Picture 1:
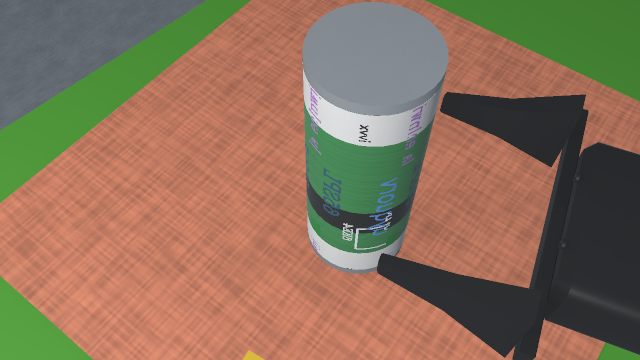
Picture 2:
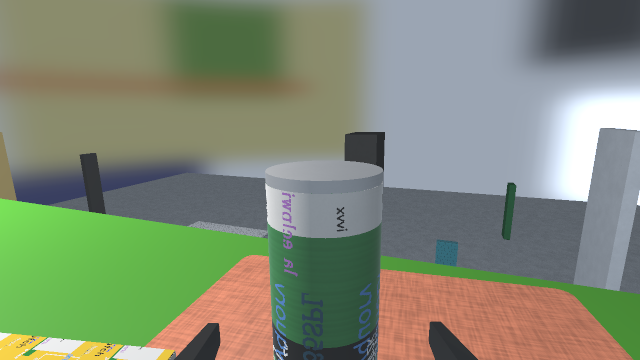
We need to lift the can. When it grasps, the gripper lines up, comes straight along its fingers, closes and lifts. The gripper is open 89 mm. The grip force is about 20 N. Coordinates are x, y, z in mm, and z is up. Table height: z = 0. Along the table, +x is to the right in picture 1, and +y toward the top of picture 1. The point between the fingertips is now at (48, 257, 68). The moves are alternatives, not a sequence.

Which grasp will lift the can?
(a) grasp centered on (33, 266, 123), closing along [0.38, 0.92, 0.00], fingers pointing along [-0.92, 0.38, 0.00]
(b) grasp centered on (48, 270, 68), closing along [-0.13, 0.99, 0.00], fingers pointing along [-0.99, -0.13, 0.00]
(a)

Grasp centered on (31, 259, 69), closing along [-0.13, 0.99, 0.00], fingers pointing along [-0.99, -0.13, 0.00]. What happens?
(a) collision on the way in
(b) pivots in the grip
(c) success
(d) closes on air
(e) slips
c

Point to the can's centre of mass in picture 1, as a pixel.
(363, 158)

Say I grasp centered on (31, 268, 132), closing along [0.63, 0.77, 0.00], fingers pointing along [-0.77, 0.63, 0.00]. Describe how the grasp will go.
It's held firmly, and lifts cleanly.

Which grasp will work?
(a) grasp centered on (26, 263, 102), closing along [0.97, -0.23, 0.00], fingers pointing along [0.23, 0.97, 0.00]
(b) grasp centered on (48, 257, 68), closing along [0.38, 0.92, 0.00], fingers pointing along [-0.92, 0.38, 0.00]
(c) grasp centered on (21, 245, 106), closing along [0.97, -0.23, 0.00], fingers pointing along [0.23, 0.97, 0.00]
(a)

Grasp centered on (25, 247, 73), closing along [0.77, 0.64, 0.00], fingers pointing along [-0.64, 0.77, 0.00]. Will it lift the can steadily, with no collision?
No

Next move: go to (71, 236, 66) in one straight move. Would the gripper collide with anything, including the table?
No
